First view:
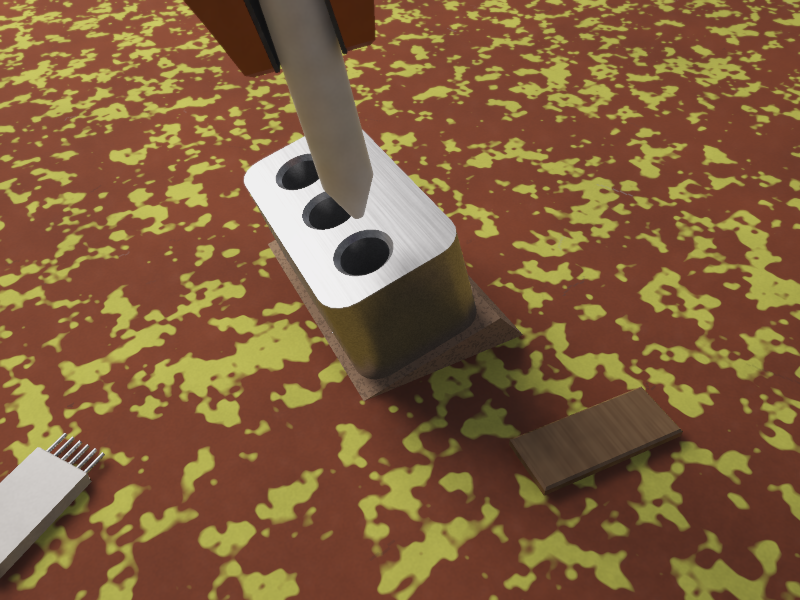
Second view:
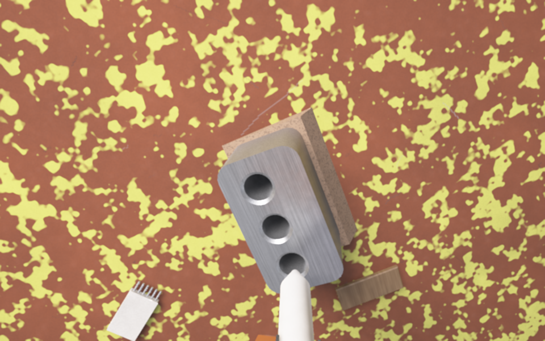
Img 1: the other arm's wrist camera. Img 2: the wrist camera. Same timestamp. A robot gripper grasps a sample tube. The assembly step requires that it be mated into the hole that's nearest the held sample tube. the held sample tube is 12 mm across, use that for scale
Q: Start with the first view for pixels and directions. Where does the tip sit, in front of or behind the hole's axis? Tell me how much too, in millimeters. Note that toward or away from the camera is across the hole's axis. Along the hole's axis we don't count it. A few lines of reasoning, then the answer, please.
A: The first view: tip at (358,214), hole at (363,252)
The second view: tip at (295,272), hole at (292,266)
Let g be the gap along the axis, d the offset away from the first view's camera, and s the offset to the right in the first view
s ≈ 2.4 mm
In the first view it looks 8.6 mm out along the axis: 0.73 g + 0.69 d - 0.01 s = 8.6
In the second view it looks 2.5 mm out along the axis: 0.58 g - 0.78 d - 0.22 s = 2.5
Solving: g = 9.1 mm, d = 2.9 mm
Final answer: behind, 2.9 mm
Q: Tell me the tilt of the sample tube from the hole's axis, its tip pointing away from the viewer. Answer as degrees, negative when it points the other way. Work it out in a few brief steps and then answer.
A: Tip at (358,214)
30 mm back along its center line: (324,103)
If it were straight, that would be at (315,109)
The difference has a component of 2.0 px away from the viewer
At about 2.67 px/mm, that's 2.0 / 2.67 = 0.7 mm
Its back end leans asin(0.7 / 30) = 1° that way, so its tip points toward the viewer
Final answer: -1
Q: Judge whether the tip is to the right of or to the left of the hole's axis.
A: right
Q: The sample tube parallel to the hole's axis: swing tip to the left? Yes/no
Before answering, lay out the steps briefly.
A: Tip at (358,214)
30 mm back along its center line: (324,103)
If it were straight, that would be at (315,109)
The difference has a component of 10.7 px to the right
At about 4.93 px/mm, that's 10.7 / 4.93 = 2.2 mm
Its back end leans asin(2.2 / 30) = 4° that way, so its tip points to the left
Final answer: no
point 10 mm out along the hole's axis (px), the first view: (350,223)
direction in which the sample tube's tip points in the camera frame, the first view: [0.20, 0.66, 0.73]
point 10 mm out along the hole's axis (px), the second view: (290,280)
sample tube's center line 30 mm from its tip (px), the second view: (295,322)
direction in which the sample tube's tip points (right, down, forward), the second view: [0.05, -0.31, 0.95]
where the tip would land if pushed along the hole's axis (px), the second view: (296,260)
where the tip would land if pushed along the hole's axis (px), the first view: (368,241)
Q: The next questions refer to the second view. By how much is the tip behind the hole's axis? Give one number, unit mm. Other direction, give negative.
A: -3.4
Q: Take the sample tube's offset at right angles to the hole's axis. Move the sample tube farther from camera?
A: Yes
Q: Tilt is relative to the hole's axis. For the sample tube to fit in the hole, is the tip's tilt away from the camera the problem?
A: Yes
